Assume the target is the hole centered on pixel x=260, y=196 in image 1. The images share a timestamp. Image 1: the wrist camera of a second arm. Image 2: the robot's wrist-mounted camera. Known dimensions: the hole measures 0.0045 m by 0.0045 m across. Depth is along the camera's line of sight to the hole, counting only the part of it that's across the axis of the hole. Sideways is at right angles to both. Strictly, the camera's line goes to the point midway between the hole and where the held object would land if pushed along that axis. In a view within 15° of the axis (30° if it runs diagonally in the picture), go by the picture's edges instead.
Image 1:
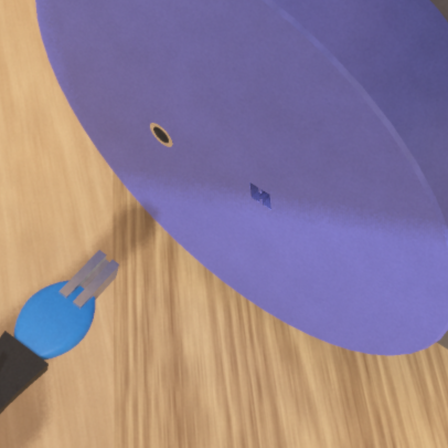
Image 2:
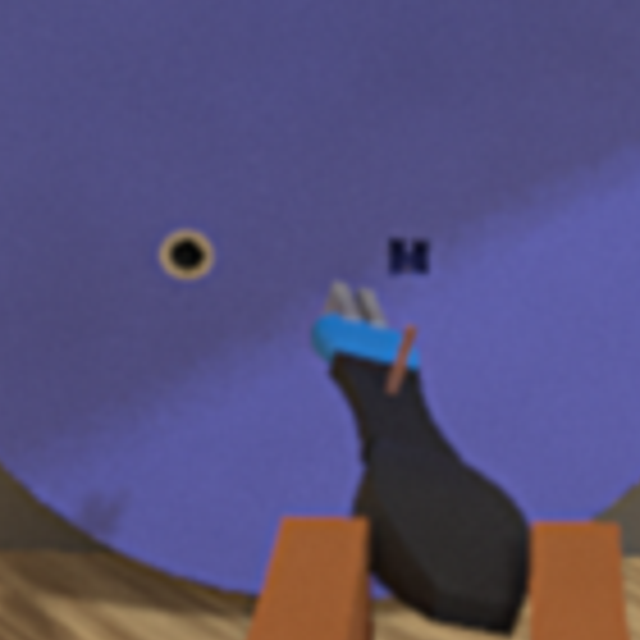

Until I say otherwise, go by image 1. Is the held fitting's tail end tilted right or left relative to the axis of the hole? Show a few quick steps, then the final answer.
Tip at (108, 263)
20 mm back along its center line: (12, 365)
If it were straight, that would be at (3, 364)
The difference has a component of 8.1 px right
At about 7.3 px/mm, that's 8.1 / 7.3 = 1.1 mm
Its tail end leans asin(1.1 / 20) = 3° that way, so its tip points left
=> right
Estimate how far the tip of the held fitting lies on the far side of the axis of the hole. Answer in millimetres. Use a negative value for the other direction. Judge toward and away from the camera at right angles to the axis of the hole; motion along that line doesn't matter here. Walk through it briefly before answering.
Image 1: tip at (108, 263), hole at (260, 196)
Image 2: tip at (346, 305), hole at (408, 258)
Let g be the gap along the axis, d the offset away from image 1's camera, and s the offset to the right in image 1
s ≈ -9.8 mm
In image 1 it looks 23.2 mm out along the axis: 0.91 g + 0.42 d + 0.02 s = 23.2
In image 2 it looks -6.0 mm across the axis (right is positive): -0.57 d + 0.82 s = -6.0
Solving: g = 27.4 mm, d = -3.6 mm
=> -3.6
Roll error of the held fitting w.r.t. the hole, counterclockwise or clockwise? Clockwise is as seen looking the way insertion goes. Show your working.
Across its tip, its midline runs from (98, 255) to (118, 270)
Matched to the hole, that would run from (98, 257) to (118, 268)
So it's rolled about 17° clockwise
=> clockwise
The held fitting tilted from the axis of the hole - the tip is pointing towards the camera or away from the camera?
away
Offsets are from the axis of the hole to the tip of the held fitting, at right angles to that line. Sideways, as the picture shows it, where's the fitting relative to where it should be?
Too far left
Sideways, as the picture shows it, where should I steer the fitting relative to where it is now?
Further right
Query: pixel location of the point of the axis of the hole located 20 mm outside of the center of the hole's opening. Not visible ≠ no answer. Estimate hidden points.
(181, 278)
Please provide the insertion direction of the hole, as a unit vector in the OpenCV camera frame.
[0.61, -0.61, 0.51]
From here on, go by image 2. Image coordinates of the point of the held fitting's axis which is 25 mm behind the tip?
(388, 405)
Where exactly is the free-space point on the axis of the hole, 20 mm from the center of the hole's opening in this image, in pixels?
(413, 345)
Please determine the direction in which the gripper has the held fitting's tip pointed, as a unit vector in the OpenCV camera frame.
[-0.25, -0.46, 0.85]
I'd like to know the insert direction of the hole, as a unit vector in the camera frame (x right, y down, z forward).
[-0.10, -0.58, 0.81]
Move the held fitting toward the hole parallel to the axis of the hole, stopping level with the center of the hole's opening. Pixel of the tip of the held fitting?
(348, 188)
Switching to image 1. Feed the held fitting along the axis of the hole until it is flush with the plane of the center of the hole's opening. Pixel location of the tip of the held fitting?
(226, 149)
